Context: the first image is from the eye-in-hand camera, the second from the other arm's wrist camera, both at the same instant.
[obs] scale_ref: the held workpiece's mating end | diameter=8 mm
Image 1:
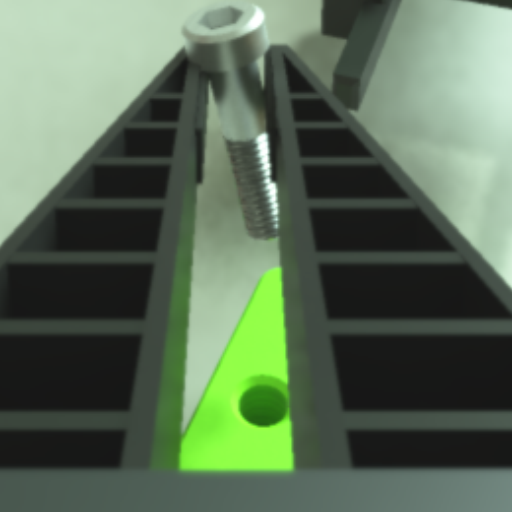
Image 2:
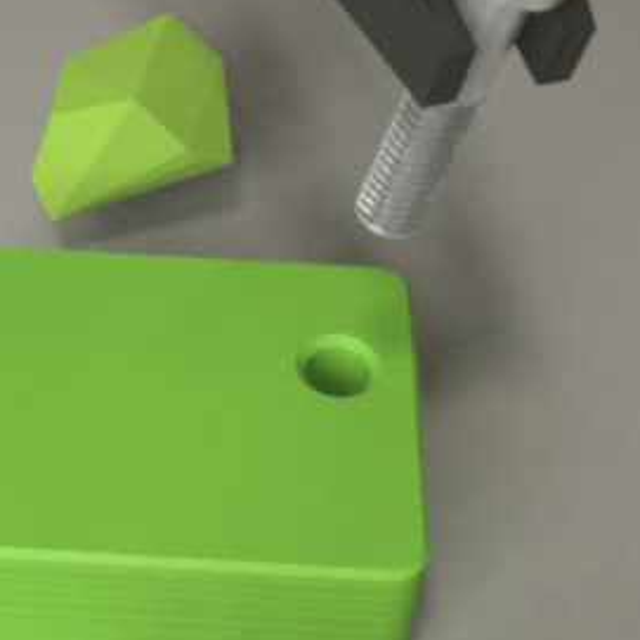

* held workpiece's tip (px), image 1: [269, 227]
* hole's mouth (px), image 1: [263, 401]
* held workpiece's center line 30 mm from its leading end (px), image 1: [233, 72]
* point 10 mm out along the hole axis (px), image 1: [263, 365]
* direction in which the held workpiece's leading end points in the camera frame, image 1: [0.20, 0.86, 0.47]
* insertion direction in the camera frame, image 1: [0.00, 0.81, 0.58]
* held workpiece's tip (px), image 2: [387, 214]
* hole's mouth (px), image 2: [338, 365]
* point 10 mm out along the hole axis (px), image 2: [344, 313]
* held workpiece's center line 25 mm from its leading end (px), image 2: [470, 41]
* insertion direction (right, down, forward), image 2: [-0.03, 0.72, 0.69]
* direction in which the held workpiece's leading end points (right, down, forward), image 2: [-0.25, 0.67, 0.70]
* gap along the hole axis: 34.7 mm
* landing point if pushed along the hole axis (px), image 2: [357, 413]
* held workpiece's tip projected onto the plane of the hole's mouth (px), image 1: [265, 362]
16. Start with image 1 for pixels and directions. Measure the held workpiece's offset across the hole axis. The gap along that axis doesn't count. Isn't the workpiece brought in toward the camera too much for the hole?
No
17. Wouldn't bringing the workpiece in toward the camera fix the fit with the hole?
Yes
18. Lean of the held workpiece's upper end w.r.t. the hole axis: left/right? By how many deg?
left, 12 degrees
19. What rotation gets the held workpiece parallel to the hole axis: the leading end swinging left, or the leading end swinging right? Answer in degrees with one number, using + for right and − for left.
-12
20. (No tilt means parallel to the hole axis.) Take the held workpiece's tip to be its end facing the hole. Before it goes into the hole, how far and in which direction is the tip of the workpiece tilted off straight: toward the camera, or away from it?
6° toward the camera
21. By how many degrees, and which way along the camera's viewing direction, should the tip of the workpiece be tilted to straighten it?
6° away from the camera
